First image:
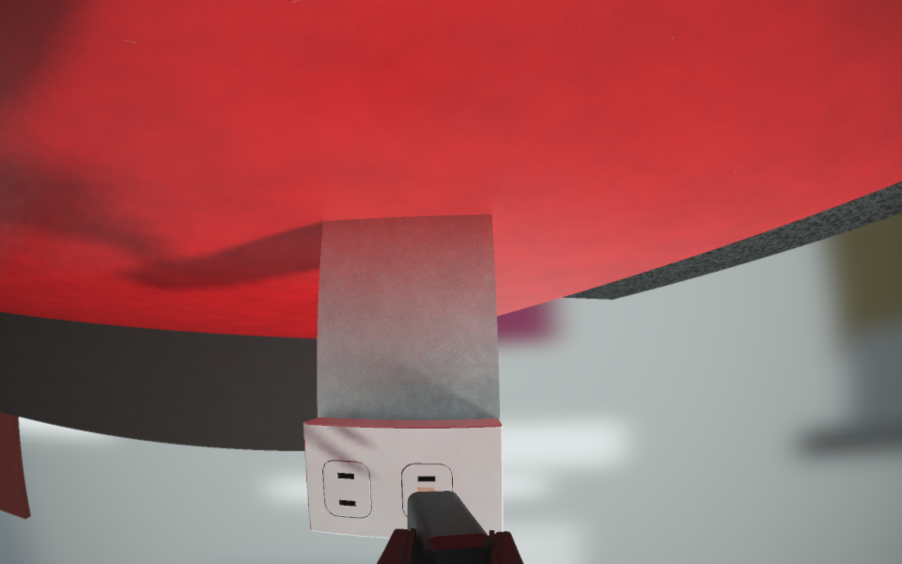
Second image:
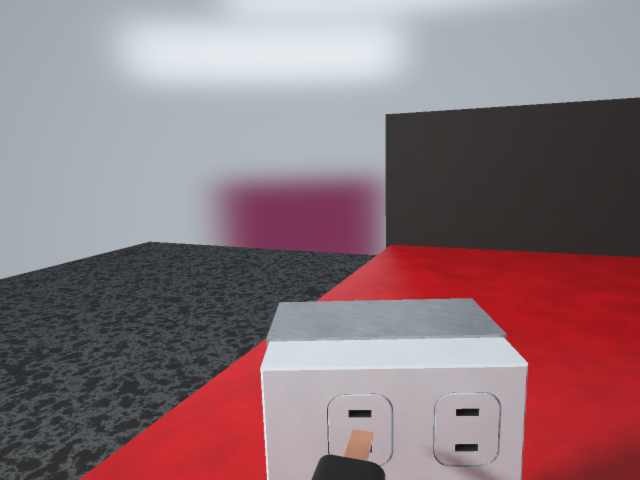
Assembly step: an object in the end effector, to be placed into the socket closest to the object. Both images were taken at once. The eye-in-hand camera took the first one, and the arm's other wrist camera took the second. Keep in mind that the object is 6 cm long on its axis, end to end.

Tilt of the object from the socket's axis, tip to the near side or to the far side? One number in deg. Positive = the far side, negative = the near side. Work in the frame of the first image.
3
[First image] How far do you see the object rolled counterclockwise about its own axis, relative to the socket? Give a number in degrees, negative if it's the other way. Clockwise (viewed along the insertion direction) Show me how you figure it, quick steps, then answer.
Across its tip, its midline runs from [416, 503] to [432, 503]
Matched to the socket, that would run from [416, 504] to [432, 503]
So it's rolled about 2° clockwise
=> -2
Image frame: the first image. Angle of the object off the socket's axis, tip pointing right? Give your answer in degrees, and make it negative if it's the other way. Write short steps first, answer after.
Tip at [424, 503]
50 mm back along its center line: [451, 560]
If it were straight, that would be at [409, 560]
The difference has a component of 40.2 px right
At about 3.67 px/mm, that's 40.2 / 3.67 = 11.0 mm
Its tail end leans asin(11.0 / 50) = 13° that way, so its tip points left
=> -13
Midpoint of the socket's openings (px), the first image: [427, 493]
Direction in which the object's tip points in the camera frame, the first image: [-0.21, 0.21, 0.96]
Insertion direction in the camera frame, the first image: [0.02, 0.21, 0.98]
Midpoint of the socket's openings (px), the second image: [360, 431]
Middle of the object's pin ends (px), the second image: [362, 451]
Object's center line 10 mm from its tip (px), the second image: [356, 473]
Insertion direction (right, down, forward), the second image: [0.03, -0.18, 0.98]
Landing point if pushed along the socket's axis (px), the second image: [360, 429]
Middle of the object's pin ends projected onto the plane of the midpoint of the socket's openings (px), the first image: [427, 494]
